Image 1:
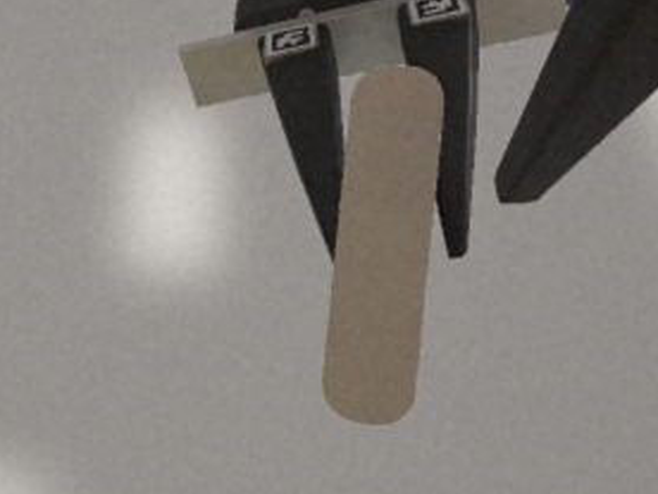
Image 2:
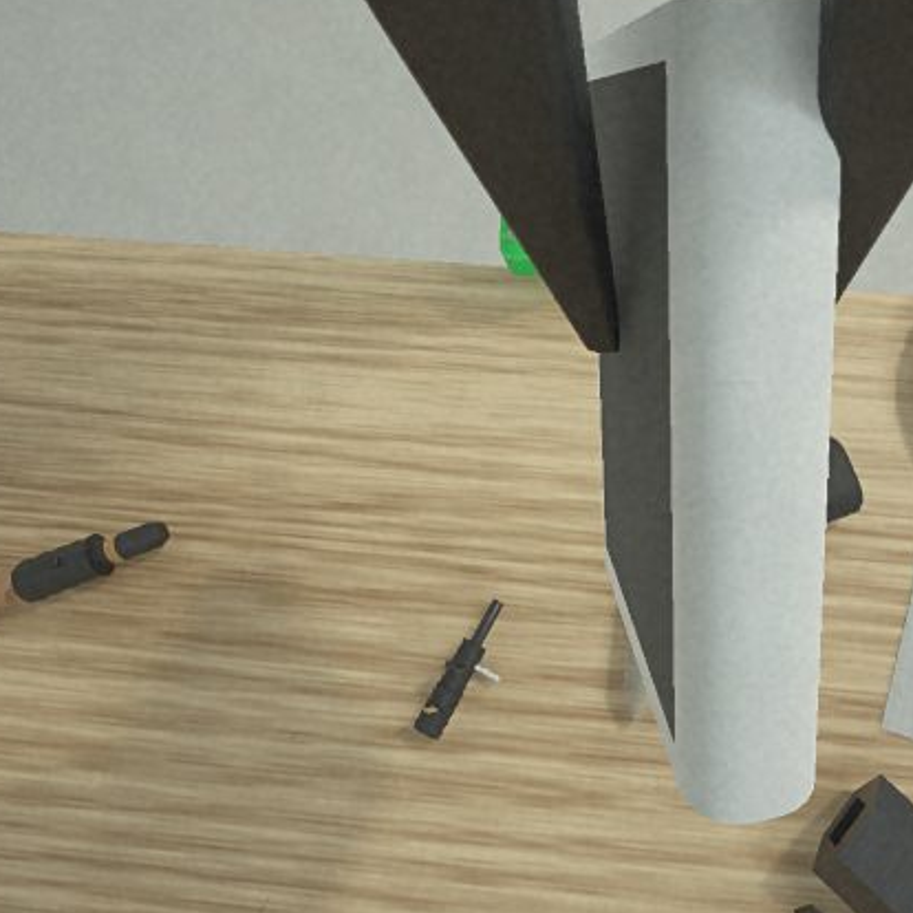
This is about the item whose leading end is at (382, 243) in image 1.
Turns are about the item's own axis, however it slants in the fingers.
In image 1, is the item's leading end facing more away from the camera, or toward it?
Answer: toward

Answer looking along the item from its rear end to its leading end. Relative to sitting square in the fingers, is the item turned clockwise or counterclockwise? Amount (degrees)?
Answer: 15.6 deg counterclockwise

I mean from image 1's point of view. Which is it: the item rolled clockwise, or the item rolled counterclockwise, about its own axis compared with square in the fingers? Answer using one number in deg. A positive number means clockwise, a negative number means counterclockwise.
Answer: 15.6

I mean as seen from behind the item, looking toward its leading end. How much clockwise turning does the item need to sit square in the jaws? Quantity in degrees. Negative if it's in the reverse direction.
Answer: 15.6
